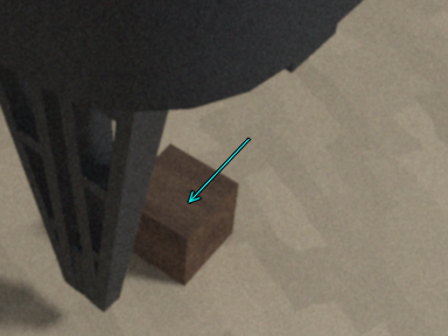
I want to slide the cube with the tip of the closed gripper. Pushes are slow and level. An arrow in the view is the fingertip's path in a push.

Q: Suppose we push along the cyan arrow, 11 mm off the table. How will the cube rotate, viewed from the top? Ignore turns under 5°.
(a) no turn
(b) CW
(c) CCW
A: a
